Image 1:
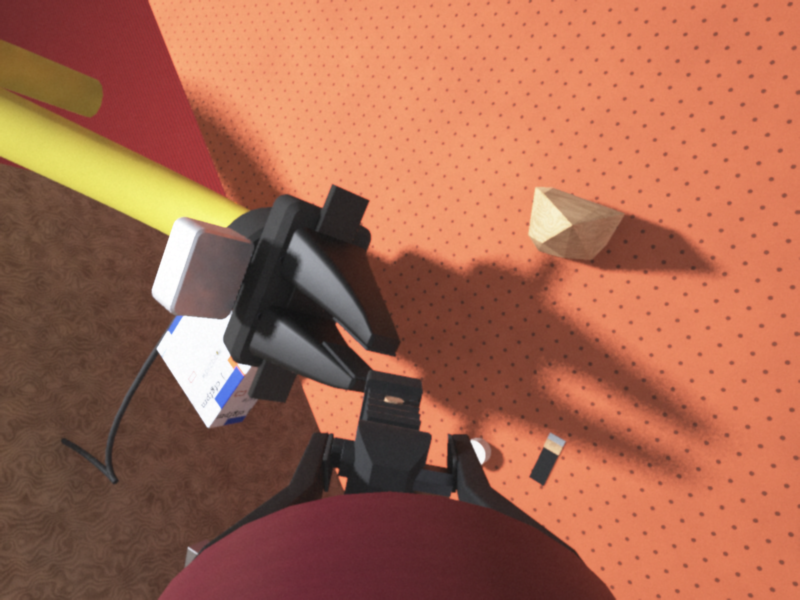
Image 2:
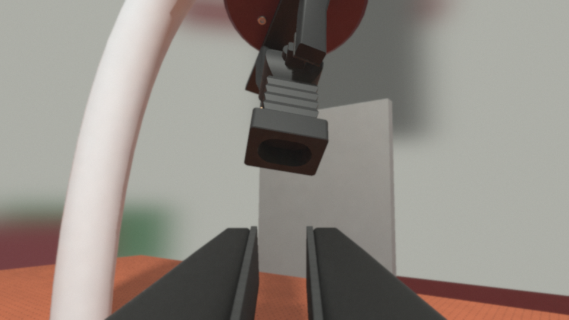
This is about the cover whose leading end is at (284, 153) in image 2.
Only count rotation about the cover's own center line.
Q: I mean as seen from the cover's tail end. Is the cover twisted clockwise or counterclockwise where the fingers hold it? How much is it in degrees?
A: clockwise, 10.9°
